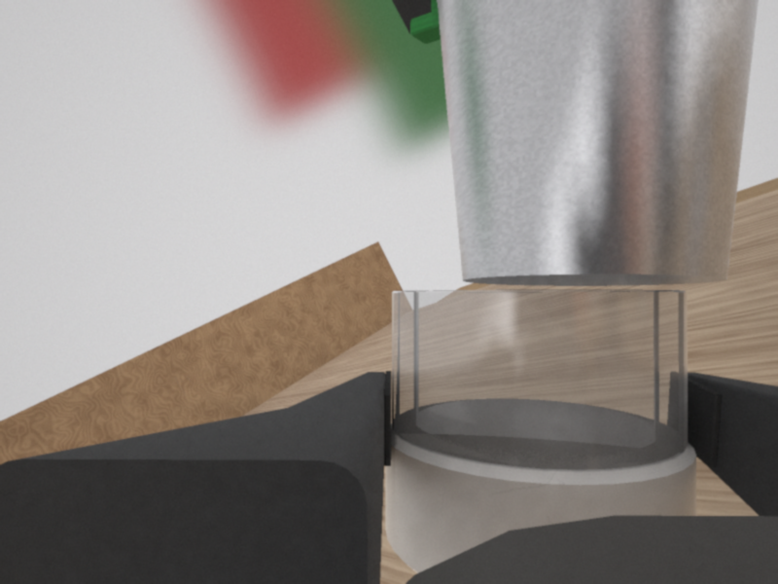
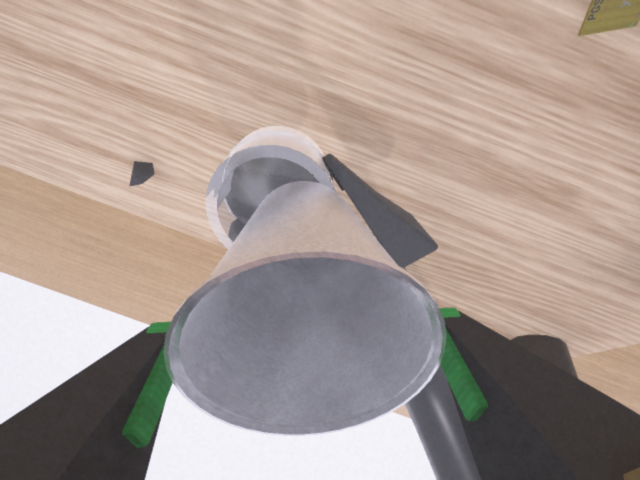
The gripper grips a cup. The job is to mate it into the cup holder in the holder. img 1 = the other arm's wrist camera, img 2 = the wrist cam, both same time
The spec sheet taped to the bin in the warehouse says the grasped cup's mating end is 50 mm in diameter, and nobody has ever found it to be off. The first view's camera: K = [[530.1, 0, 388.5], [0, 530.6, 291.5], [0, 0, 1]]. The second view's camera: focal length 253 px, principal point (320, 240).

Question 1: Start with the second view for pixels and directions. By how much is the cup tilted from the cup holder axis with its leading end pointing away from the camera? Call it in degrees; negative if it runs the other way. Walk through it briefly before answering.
If it were straight, the cup would be seen about 28° from end-on
It's seen about 27° from end-on
Its tail end leans 28 - 27 = 1° nearer to the camera, so its leading end points further from the camera
Final answer: 1
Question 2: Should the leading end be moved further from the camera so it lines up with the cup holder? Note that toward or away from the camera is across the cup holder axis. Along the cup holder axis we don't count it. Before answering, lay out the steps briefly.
The second view: leading end at (304, 229), cup holder at (274, 213)
The first view: leading end at (584, 281), cup holder at (529, 291)
Let g be the gap along the axis, d the offset away from the second view's camera, and s the offset to the right in the second view
s ≈ 15.6 mm
In the second view it looks 4.6 mm out along the axis: 0.42 g + 0.9 d - 0.13 s = 4.6
In the first view it looks 2.0 mm out along the axis: 1.0 g + 0.01 d = 2.0
Solving: g = 1.9 mm, d = 6.5 mm
Final answer: no
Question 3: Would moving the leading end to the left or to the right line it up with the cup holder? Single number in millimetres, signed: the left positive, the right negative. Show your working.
Leading end at (304, 229), cup holder at (274, 213)
Gap along the axis ≈ 1.9 mm
Pushed straight in, it lands at (304, 227)
Its miss has a component of 31.1 px to the right
Scale that way ≈ 1.99 px/mm
Offset = 31.1 / 1.99 = 15.6 mm
Final answer: 15.6
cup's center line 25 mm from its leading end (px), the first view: (584, 161)
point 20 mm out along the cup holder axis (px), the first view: (529, 206)
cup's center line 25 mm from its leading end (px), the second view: (305, 255)
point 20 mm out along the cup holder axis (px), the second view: (270, 232)
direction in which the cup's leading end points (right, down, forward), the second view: [-0.07, -0.49, 0.87]
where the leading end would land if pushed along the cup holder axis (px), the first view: (584, 290)
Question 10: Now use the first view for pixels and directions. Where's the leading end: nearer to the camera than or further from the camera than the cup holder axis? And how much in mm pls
nearer, 12.4 mm
